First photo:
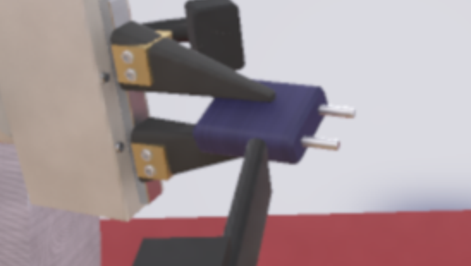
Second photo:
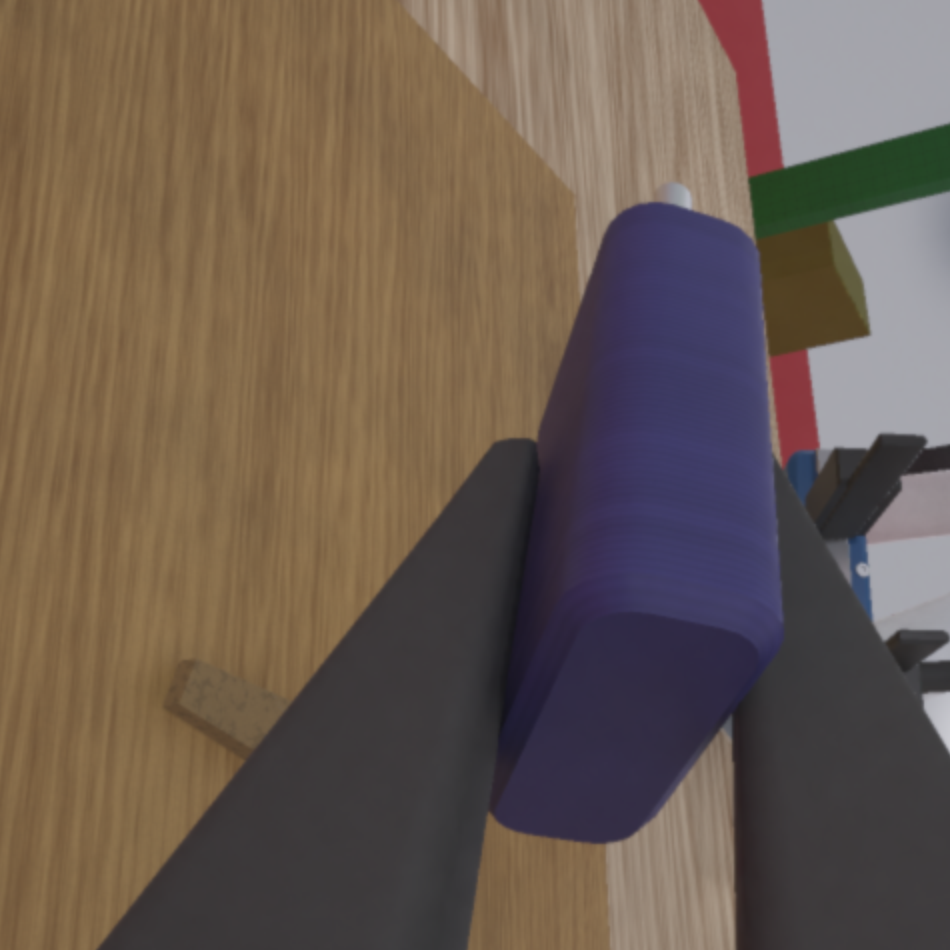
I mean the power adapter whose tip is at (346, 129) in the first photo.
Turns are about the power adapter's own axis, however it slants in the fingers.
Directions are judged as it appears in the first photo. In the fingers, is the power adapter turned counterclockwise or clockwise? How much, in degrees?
18° counterclockwise

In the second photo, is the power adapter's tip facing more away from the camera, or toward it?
Away

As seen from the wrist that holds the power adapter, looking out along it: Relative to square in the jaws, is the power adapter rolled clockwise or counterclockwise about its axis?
Clockwise

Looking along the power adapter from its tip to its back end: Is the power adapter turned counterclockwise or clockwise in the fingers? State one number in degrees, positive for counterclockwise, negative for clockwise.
18

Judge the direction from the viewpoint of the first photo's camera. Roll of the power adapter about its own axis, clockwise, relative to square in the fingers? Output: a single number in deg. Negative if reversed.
-18
